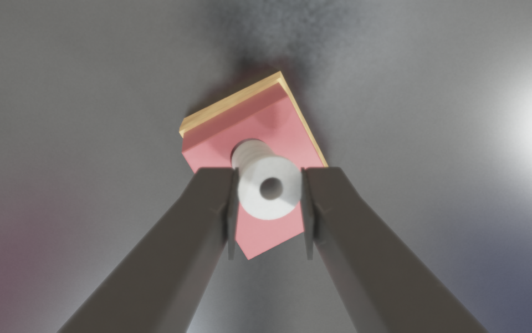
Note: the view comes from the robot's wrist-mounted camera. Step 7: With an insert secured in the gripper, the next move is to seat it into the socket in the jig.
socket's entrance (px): [251, 158]
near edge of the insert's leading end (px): [247, 141]
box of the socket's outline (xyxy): [229, 138, 272, 178]
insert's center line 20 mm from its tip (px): [270, 187]
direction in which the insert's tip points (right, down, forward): [-0.23, -0.33, 0.91]
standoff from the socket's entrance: 7.2 mm
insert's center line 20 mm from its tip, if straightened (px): [260, 188]
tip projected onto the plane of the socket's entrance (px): [250, 152]
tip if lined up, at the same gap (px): [253, 166]
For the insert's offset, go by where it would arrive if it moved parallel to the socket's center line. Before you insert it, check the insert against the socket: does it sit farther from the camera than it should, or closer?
Closer
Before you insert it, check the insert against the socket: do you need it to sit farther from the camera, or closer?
Farther
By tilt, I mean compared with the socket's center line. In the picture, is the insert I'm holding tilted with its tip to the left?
Yes
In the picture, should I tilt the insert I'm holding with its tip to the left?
No
